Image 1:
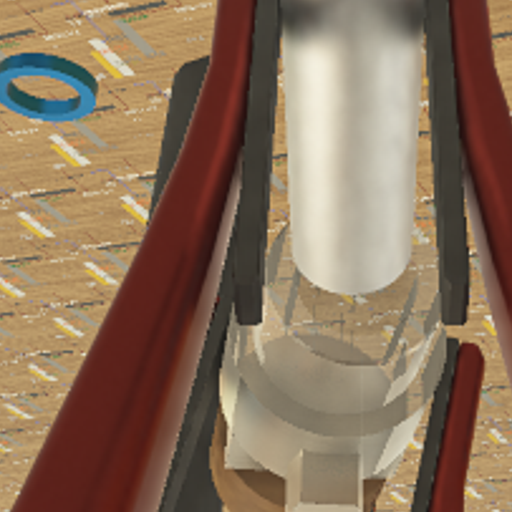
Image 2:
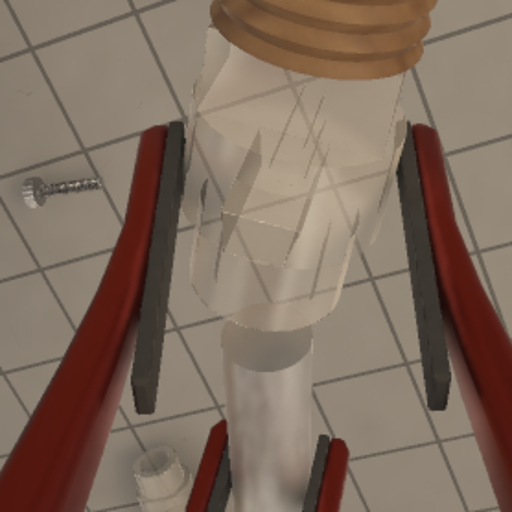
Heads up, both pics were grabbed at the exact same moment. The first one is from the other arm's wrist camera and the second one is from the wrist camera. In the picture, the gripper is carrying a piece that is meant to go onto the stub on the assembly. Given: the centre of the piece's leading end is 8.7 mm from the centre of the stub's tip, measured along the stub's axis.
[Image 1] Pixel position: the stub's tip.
(351, 244)
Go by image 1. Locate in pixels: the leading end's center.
(356, 278)
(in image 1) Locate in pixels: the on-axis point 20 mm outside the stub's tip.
(351, 354)
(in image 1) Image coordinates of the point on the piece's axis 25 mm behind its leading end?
(324, 379)
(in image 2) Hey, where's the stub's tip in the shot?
(266, 336)
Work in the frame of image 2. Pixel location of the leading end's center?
(265, 279)
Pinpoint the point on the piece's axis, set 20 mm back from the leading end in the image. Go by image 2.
(291, 152)
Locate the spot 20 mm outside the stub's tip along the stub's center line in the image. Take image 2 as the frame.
(263, 226)
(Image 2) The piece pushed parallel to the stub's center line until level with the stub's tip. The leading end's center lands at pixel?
(266, 324)
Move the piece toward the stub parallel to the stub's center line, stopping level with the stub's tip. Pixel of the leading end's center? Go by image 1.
(357, 228)
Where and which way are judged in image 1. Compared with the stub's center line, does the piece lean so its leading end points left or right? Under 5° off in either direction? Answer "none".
right
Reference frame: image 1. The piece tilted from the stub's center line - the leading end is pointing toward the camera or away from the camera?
toward
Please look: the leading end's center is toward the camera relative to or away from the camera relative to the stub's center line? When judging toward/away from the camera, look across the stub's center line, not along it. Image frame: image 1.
away
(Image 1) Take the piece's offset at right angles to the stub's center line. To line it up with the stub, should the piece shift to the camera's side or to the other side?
the camera's side
